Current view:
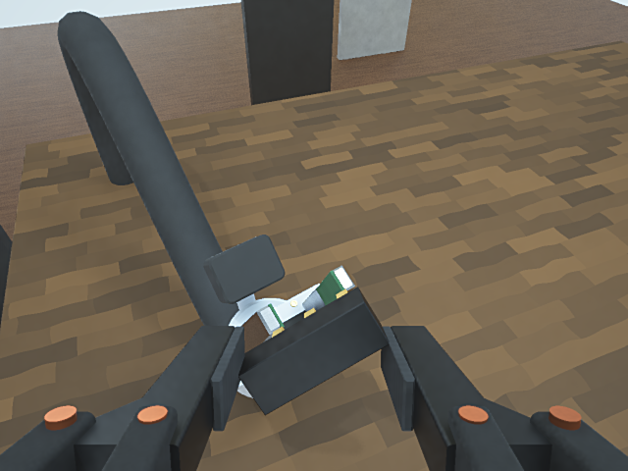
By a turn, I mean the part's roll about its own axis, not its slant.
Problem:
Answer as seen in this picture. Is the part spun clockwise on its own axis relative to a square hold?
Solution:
No

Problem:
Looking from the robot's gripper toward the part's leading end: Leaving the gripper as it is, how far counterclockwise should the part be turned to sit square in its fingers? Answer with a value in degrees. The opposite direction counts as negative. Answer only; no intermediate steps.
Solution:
-31
